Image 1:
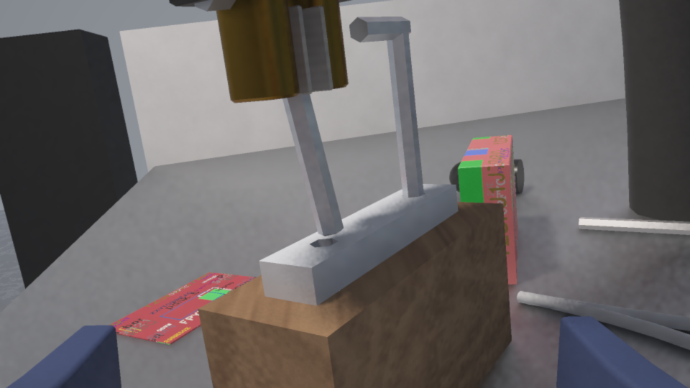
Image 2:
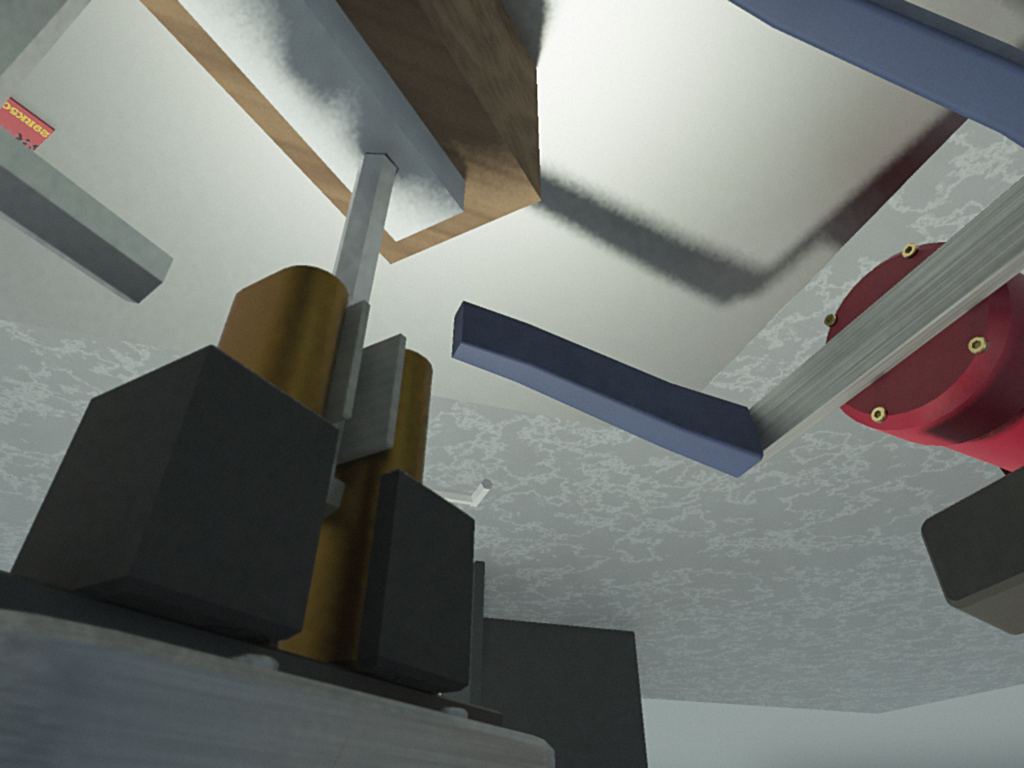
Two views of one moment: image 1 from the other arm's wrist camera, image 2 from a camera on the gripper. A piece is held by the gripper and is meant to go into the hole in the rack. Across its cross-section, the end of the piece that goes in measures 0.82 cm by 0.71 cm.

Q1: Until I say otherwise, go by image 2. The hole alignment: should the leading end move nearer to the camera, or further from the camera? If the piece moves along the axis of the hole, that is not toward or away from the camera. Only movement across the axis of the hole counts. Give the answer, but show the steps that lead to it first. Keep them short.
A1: Image 2: leading end at (377, 165), hole at (378, 168)
Image 1: leading end at (331, 232), hole at (323, 242)
Let g be the gap along the axis, d the offset away from image 2's camera, and s the offset to the right in image 2
s ≈ -0.3 mm
In image 2 it looks -0.4 mm out along the axis: 0.61 g + 0.79 d = -0.4
In image 1 it looks 2.9 mm out along the axis: 0.95 g - 0.02 d - 0.3 s = 2.9
Solving: g = 2.9 mm, d = -2.7 mm
Answer: further
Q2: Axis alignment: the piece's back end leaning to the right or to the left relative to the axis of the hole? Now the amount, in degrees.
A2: left, 1 deg
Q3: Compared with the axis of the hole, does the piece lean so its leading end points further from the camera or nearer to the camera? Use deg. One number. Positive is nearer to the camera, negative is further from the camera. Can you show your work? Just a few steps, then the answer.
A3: If it were straight, the piece would be seen about 38° from end-on
It's seen about 44° from end-on
Its back end leans 44 - 38 = 6° further from the camera, so its leading end points nearer to the camera
Answer: 6
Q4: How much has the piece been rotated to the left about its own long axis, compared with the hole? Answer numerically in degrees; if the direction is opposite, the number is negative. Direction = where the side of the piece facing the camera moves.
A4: 1
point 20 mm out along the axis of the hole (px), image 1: (314, 179)
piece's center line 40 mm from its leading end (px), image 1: (298, 104)
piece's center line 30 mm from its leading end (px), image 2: (352, 276)
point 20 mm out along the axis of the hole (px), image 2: (365, 229)
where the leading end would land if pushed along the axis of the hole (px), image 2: (379, 157)
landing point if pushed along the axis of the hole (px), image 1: (332, 241)
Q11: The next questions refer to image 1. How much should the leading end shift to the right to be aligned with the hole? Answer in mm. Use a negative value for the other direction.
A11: -2.8
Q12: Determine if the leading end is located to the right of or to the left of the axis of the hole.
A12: right
